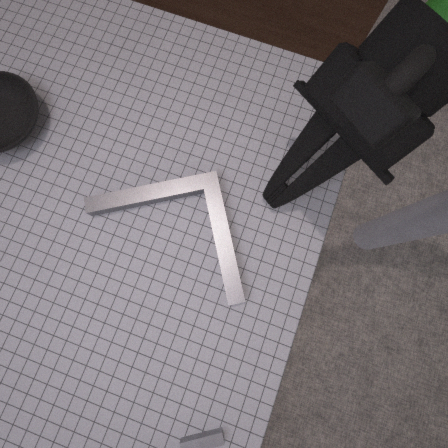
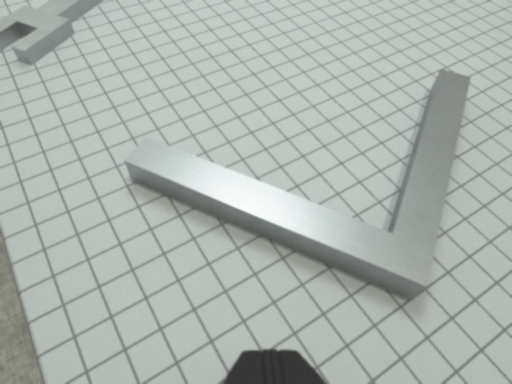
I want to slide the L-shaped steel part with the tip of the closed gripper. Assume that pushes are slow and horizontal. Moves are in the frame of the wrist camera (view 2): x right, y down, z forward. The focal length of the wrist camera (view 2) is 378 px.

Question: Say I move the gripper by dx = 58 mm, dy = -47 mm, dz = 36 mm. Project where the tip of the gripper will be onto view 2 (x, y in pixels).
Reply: (396, 214)

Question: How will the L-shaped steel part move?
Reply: It slides, and turns counterclockwise by about 15° (seen from above).
